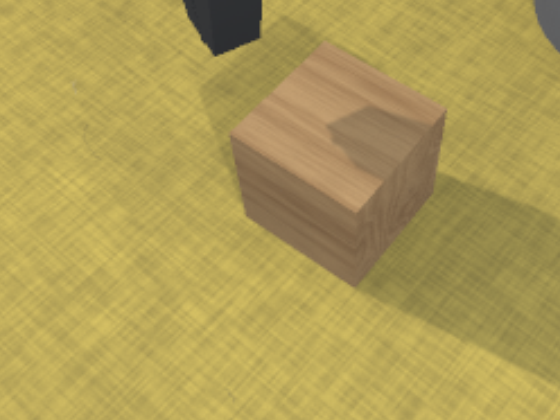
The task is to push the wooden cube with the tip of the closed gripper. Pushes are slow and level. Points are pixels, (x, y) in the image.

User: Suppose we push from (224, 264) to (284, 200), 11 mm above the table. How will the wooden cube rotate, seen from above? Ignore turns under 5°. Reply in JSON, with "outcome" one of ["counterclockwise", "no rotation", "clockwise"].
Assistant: {"outcome": "clockwise"}
